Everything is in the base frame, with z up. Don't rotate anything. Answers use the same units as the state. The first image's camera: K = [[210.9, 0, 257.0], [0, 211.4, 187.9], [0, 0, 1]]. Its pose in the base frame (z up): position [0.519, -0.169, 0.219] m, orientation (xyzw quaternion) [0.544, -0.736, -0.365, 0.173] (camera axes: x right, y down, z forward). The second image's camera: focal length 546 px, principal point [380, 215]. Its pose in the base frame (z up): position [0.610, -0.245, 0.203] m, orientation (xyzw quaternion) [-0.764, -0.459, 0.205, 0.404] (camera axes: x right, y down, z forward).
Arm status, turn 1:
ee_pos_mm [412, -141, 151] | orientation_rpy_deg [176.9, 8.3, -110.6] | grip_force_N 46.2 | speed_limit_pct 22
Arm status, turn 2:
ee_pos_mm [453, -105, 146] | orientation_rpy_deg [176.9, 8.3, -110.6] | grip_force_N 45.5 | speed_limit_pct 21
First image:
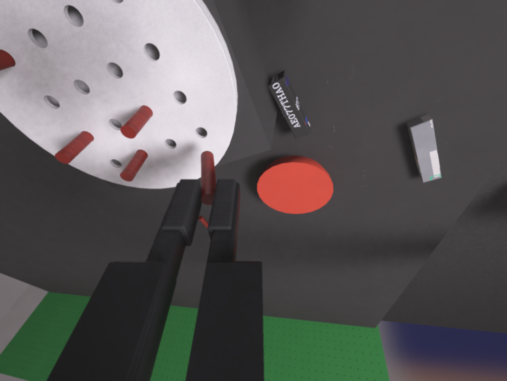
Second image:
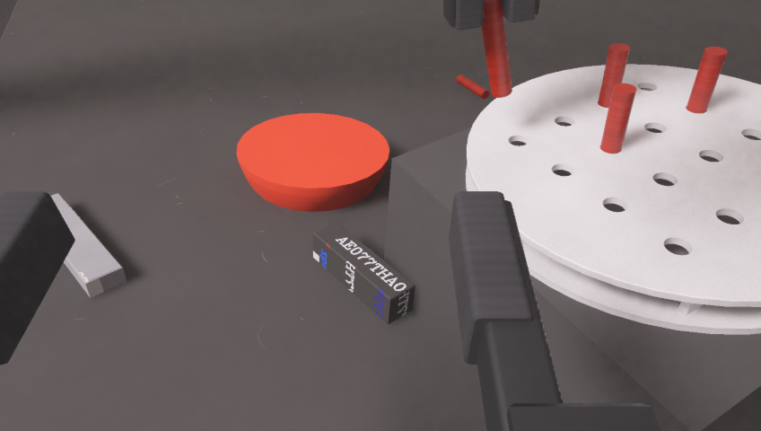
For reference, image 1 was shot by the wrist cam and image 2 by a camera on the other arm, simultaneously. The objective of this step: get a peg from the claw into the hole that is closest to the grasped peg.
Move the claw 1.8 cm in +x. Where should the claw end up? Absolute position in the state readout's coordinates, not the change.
[471, -105, 146]
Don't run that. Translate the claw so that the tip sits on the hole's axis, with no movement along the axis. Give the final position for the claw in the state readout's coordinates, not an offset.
[460, -100, 147]
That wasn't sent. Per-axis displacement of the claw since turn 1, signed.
[41, 36, -5]
